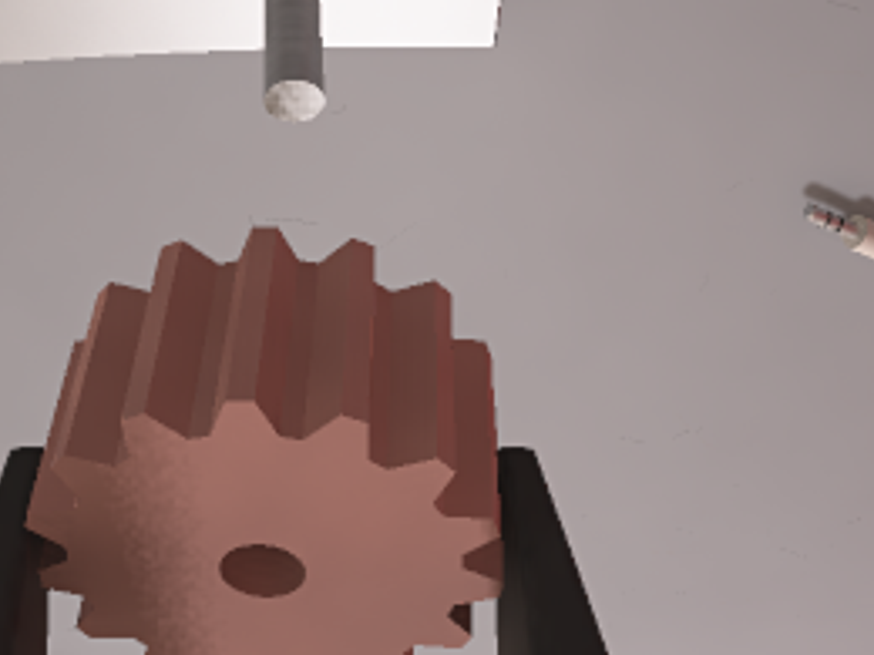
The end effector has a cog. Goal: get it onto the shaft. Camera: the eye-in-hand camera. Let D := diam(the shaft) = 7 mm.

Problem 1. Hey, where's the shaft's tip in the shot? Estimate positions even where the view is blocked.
(294, 101)

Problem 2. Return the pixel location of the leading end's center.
(282, 396)

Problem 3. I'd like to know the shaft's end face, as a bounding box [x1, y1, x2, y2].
[264, 80, 324, 121]

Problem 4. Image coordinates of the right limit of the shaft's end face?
(324, 100)

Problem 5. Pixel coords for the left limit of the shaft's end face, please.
(263, 101)

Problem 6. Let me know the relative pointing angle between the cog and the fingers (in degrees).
13 deg

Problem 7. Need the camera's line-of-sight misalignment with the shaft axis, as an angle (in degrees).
46 deg

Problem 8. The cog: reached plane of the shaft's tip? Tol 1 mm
no

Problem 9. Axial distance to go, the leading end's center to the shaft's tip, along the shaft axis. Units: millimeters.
41.1 mm

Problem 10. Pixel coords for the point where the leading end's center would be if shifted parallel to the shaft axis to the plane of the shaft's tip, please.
(278, 85)

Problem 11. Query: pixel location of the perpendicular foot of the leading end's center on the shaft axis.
(301, 409)

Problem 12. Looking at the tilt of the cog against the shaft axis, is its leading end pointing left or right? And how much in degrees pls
right, 5 deg

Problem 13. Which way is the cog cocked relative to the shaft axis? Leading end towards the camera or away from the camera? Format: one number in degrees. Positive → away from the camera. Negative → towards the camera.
14

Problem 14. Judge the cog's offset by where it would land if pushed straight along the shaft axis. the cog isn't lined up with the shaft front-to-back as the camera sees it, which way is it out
forward, toward the camera

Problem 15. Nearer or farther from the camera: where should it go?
farther
